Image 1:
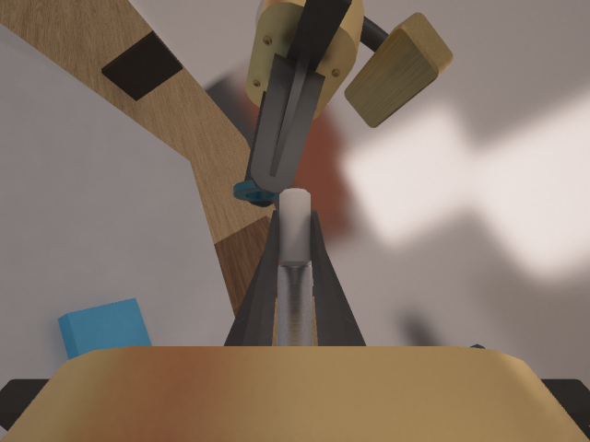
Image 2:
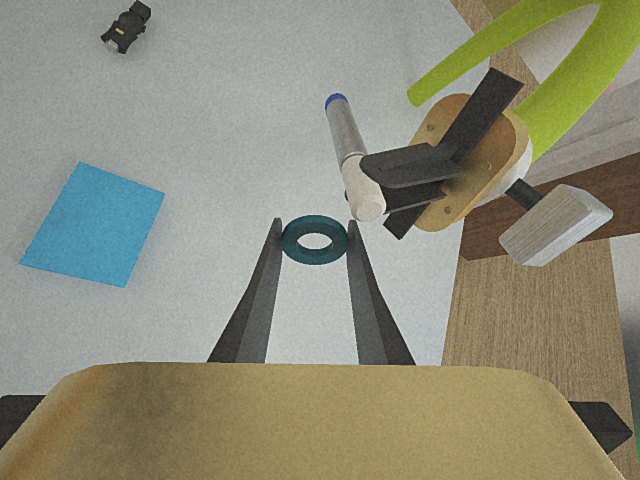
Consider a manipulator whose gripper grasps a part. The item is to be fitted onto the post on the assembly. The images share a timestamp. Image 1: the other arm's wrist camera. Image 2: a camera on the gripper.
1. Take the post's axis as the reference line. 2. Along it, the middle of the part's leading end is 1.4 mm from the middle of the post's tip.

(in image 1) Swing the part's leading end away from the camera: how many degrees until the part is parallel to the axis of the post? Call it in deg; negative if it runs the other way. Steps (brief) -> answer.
Leading end at (260, 195)
10 mm back along its center line: (259, 177)
If it were straight, that would be at (260, 177)
The difference has a component of 0.3 px farther from the camera
At about 0.5 px/mm, that's 0.3 / 0.5 = 0.6 mm
Its rear end leans asin(0.6 / 10) = 3° that way, so its leading end points closer to the camera
Answer: 3

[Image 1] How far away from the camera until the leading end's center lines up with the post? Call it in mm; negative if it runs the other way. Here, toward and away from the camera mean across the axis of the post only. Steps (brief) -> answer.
Image 1: leading end at (260, 195), post at (295, 190)
Image 2: leading end at (314, 237), post at (369, 212)
Let g be the gap along the axis, d the offset away from image 1's camera, and s the offset to the right in image 1
s ≈ -17.6 mm
In image 1 it looks -2.4 mm out along the axis: 0.98 g - 0.22 d - 0.02 s = -2.4
In image 2 it looks -25.6 mm across the axis (right is positive): -0.81 d + 0.58 s = -25.6
Solving: g = 1.5 mm, d = 19.0 mm
Answer: -19.0

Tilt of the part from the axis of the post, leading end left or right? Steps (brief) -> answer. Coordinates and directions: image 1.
Leading end at (260, 195)
10 mm back along its center line: (259, 177)
If it were straight, that would be at (260, 177)
The difference has a component of 1.3 px left
At about 1.83 px/mm, that's 1.3 / 1.83 = 0.7 mm
Its rear end leans asin(0.7 / 10) = 4° that way, so its leading end points right
Answer: right

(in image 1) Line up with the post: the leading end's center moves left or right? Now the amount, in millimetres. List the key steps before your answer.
Leading end at (260, 195), post at (295, 190)
Gap along the axis ≈ 1.4 mm
Pushed straight on, it lands at (260, 197)
Its miss has a component of 34.7 px left
Scale that way ≈ 1.97 px/mm
Offset = 34.7 / 1.97 = 17.6 mm
Answer: right, 17.6 mm

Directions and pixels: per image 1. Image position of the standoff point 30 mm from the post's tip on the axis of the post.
(295, 130)

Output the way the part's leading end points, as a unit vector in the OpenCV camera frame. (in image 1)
[0.07, 0.98, -0.16]

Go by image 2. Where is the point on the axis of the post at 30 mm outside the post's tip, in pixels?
(387, 269)

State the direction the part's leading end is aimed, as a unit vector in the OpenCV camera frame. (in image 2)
[0.00, -0.76, 0.65]

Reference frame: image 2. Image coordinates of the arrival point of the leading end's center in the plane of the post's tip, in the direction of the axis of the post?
(314, 235)

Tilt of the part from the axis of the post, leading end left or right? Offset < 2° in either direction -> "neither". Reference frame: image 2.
right

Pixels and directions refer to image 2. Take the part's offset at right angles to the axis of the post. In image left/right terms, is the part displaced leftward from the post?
Yes

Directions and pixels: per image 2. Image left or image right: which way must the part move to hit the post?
Image right
